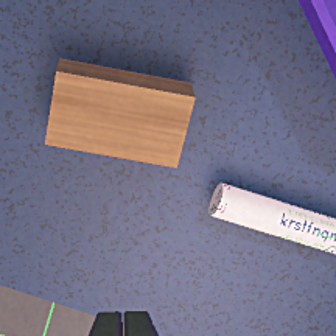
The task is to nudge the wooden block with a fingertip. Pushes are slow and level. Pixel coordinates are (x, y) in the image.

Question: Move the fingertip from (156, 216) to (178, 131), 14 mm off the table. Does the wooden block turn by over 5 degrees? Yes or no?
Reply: Yes
